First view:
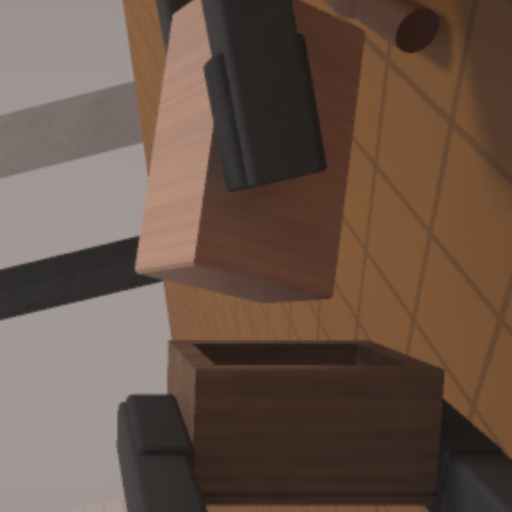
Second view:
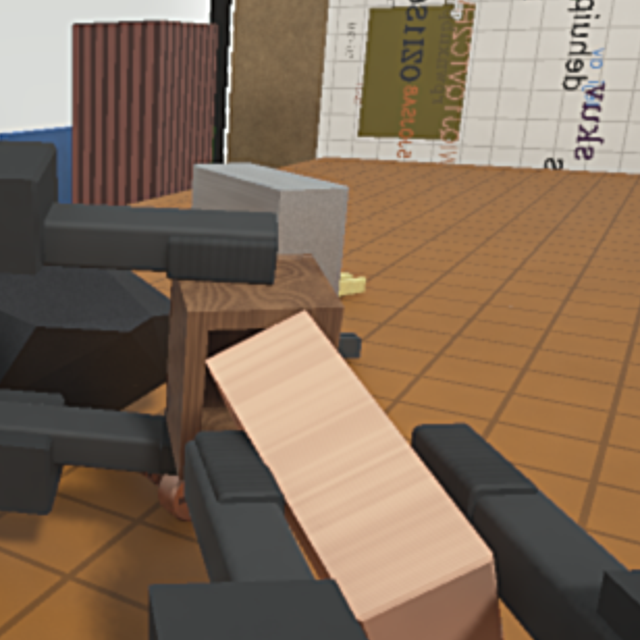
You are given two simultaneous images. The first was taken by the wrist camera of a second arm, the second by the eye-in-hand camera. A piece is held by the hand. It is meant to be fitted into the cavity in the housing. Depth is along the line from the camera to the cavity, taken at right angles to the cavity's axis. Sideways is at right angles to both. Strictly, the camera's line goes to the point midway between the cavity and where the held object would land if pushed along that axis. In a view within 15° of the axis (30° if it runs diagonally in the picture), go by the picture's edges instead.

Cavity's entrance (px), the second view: (256, 398)
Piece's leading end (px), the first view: (231, 286)

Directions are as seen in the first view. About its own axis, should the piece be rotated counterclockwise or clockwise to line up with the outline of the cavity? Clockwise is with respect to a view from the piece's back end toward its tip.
Clockwise

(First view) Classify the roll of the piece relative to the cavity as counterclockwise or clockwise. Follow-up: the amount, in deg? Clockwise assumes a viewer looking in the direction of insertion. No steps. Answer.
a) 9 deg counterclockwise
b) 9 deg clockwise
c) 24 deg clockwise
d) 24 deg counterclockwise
d

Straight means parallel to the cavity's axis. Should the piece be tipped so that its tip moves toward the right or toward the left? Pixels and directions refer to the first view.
Its tip should move toward the right.
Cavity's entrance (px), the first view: (291, 353)
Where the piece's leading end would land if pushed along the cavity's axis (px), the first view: (229, 353)
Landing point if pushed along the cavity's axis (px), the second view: (259, 349)
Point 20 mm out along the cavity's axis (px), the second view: (280, 463)

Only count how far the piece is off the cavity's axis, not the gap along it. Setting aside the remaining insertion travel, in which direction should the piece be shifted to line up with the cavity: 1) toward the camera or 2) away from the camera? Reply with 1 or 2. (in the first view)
2

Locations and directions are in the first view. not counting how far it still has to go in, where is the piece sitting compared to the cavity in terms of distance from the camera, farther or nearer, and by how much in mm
nearer, 3.6 mm
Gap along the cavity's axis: 12.5 mm
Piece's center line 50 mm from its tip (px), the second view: (432, 629)
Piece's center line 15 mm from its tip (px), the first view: (242, 206)
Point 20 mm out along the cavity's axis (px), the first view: (296, 245)

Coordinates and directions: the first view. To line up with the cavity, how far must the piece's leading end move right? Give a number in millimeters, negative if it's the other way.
11.0

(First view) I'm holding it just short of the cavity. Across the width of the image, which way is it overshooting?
To the left.

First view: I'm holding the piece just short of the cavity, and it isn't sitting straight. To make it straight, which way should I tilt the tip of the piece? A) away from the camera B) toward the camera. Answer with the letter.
A

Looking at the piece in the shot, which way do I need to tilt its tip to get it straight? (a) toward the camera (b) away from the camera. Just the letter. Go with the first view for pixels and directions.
b
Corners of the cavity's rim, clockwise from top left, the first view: (191, 343), (357, 343), (408, 364), (214, 364)
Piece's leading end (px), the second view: (274, 386)

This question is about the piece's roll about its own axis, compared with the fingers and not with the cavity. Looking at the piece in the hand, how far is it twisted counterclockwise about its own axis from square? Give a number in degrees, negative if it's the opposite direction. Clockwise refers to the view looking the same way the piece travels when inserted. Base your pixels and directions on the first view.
23

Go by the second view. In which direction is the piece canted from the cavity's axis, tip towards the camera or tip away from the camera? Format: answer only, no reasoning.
Towards

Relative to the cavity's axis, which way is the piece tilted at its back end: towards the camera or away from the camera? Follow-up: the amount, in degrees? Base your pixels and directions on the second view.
Away, 13 deg
